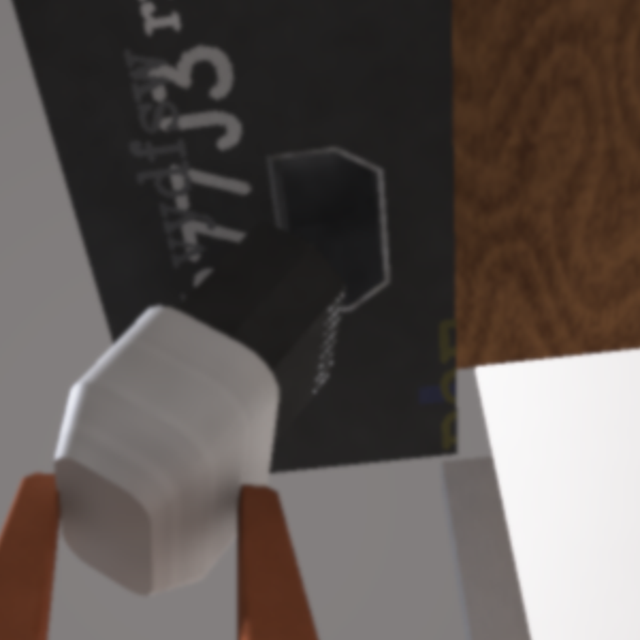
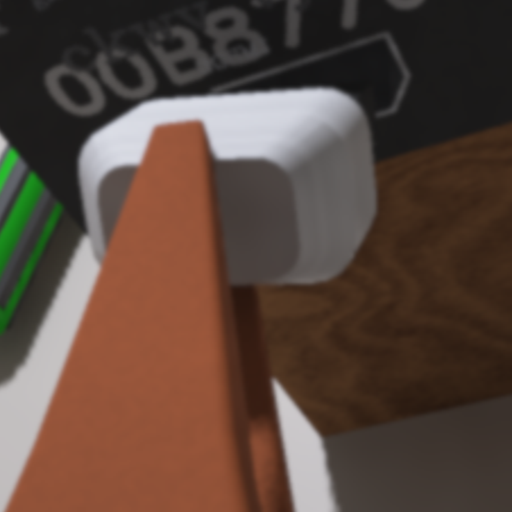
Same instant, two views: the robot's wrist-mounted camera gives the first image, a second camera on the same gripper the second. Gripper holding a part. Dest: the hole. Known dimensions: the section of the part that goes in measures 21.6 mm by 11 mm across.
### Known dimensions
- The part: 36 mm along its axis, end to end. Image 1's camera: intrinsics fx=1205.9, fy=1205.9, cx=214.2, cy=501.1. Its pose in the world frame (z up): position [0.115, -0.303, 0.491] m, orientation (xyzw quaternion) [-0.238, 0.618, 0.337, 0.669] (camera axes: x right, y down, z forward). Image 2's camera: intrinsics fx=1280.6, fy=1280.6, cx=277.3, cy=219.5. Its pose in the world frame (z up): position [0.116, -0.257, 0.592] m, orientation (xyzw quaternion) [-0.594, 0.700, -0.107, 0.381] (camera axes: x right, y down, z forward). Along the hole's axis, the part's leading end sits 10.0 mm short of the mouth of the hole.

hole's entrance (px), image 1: (332, 234)
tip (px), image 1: (296, 310)
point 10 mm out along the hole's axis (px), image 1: (337, 289)
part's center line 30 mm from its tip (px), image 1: (139, 489)
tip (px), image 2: (285, 133)
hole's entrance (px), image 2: (317, 96)
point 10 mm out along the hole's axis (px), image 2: (318, 154)
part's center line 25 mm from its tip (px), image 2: (228, 190)
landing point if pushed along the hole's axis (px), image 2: (285, 75)
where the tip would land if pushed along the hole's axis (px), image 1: (293, 254)
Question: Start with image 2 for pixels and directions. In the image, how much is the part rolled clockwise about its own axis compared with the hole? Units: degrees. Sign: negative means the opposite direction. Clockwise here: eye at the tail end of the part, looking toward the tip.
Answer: 13
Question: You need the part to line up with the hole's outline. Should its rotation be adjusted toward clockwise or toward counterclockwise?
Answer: It should be adjusted toward counterclockwise.
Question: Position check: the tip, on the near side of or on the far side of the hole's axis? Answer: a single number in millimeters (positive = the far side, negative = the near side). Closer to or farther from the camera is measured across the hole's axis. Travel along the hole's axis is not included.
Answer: -3.5
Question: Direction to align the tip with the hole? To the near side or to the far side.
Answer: far side
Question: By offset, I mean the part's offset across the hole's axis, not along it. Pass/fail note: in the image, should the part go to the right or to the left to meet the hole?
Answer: To the right
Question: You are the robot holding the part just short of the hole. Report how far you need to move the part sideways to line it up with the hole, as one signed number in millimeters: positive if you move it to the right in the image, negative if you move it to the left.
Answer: +3.9 mm
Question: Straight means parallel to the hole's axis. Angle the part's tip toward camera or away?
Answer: toward
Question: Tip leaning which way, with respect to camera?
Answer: Away from the camera.
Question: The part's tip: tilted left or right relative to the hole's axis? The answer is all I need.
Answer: right
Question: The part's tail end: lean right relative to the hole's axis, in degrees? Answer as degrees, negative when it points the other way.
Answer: -12
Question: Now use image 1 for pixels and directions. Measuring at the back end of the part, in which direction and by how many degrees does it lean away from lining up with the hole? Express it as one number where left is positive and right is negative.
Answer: +34°
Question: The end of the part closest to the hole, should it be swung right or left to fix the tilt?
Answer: It should be swung left.
